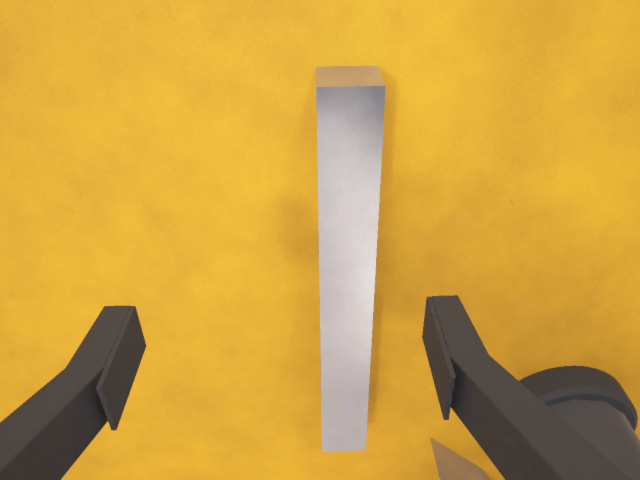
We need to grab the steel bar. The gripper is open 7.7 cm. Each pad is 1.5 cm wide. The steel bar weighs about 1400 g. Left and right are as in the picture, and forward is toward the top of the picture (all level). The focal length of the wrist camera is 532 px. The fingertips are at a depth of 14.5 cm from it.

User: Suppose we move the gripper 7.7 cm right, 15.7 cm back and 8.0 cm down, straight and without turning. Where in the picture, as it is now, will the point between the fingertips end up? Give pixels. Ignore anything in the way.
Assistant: [436, 436]

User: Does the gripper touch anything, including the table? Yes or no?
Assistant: No

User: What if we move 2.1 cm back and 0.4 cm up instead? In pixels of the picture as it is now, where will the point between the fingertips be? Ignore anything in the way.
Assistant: [285, 388]

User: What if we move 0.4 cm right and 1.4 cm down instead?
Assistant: [299, 289]

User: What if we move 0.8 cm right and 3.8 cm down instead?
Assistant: [312, 244]

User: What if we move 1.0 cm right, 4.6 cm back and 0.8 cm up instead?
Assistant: [321, 450]

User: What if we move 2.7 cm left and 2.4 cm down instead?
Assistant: [200, 270]

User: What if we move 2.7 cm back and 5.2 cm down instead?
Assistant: [290, 284]

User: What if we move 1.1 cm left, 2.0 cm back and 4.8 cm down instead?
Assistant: [260, 275]
